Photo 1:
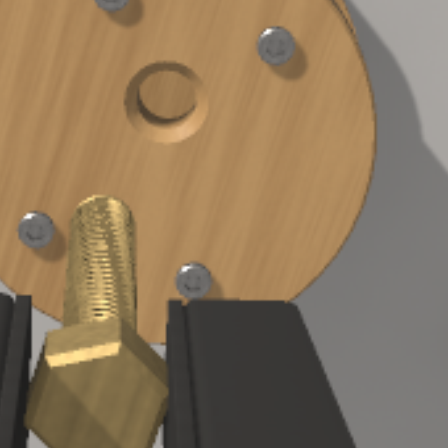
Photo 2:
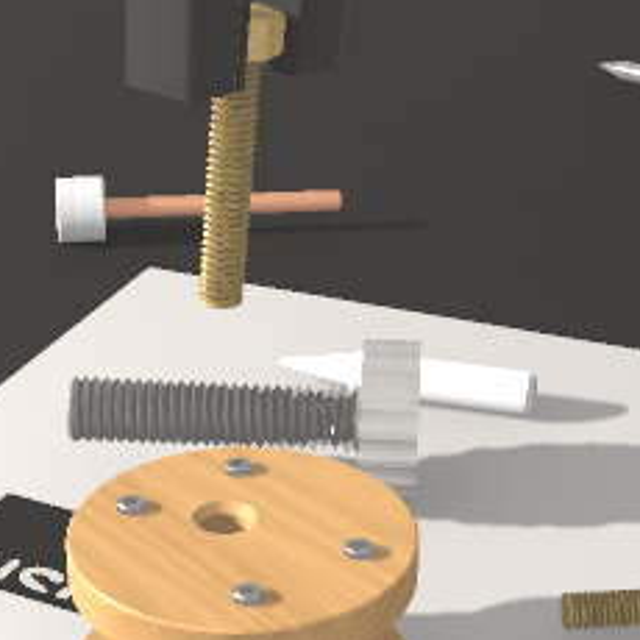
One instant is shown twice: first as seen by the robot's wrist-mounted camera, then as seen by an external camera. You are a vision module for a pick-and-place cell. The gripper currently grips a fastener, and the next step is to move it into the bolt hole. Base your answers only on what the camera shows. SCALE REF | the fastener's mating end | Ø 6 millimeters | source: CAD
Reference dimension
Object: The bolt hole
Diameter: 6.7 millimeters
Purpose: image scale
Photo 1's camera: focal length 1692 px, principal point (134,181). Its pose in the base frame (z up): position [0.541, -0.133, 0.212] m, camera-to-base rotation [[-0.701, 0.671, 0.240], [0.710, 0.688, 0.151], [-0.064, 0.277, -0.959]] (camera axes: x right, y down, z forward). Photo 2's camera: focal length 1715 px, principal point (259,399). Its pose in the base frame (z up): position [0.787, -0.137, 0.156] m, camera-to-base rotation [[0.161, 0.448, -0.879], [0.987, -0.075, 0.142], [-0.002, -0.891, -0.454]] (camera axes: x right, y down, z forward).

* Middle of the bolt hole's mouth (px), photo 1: (166,102)
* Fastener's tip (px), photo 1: (102,223)
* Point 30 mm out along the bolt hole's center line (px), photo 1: (151,176)
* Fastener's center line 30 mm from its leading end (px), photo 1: (98,363)
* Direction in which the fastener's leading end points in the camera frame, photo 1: [-0.01, -0.32, 0.95]
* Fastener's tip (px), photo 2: (220,300)
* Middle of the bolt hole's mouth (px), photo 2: (224,517)
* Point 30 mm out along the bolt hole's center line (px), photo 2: (222,325)
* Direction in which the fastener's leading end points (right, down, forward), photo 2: [-0.08, 0.90, 0.43]
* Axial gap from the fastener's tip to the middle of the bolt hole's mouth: 35.9 mm
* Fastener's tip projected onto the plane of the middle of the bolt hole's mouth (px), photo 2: (223,535)
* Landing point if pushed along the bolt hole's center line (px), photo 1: (129,127)
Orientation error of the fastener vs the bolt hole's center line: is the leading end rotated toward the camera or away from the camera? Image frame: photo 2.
Toward
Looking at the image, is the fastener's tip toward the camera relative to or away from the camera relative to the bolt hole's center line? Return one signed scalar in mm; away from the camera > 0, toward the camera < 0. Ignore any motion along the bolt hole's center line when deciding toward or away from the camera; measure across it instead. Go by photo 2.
-5.1
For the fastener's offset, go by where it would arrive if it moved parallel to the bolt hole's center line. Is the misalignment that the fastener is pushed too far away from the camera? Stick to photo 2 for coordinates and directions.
No
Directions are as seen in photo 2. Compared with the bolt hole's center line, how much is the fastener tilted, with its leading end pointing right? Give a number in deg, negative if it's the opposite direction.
-5
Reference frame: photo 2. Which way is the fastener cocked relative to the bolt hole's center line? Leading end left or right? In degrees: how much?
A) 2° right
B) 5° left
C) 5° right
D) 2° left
B
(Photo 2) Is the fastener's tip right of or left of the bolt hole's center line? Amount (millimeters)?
Left, 0.2 mm
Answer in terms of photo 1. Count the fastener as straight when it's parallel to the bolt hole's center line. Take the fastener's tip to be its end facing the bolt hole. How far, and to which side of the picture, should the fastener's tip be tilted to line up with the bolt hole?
4° to the right
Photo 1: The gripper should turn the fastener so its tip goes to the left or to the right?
So the tip goes to the right.
